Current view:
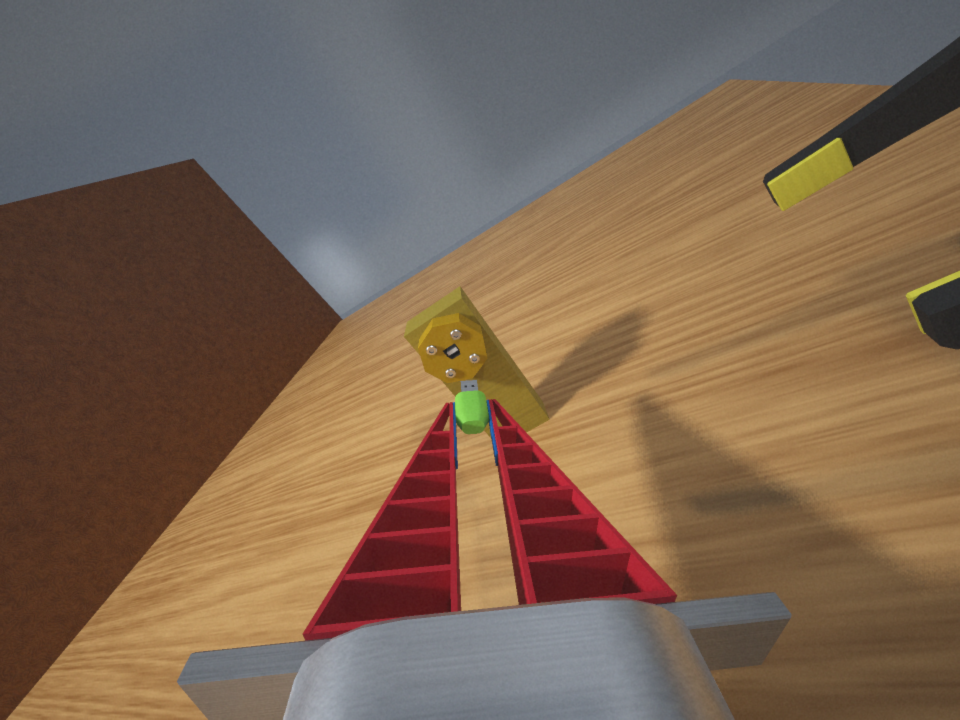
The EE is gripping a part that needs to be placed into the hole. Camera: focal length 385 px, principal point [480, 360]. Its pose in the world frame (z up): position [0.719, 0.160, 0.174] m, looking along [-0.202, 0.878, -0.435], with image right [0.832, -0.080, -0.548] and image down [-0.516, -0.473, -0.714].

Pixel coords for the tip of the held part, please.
[469, 386]
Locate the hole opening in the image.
[452, 352]
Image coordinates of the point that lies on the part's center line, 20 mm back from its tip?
[471, 409]
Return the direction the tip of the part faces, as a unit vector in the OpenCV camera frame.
[-0.08, -0.47, 0.88]
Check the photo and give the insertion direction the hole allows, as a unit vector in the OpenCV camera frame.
[-0.08, -0.47, 0.88]
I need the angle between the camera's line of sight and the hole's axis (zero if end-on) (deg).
27
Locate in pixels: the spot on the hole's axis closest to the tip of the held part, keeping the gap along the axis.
[453, 384]
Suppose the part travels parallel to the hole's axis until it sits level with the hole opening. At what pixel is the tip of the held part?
[465, 353]
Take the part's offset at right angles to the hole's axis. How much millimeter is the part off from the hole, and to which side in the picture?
8 mm to the right
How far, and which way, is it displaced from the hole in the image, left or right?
8 mm right
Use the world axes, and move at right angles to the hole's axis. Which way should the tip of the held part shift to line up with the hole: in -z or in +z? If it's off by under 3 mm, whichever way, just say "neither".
+z
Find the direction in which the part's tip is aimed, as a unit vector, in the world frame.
[0.00, 1.00, 0.00]
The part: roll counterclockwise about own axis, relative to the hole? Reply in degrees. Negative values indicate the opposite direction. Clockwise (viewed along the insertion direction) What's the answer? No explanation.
-32
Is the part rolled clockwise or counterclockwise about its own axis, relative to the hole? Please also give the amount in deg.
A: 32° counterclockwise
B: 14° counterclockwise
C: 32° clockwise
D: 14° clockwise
C
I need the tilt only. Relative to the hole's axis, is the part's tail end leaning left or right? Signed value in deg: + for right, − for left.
0
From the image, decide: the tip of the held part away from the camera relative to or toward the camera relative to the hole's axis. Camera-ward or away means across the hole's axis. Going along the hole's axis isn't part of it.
away
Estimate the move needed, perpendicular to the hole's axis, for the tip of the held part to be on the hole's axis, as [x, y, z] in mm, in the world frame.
[-5.6, 0.0, 5.4]
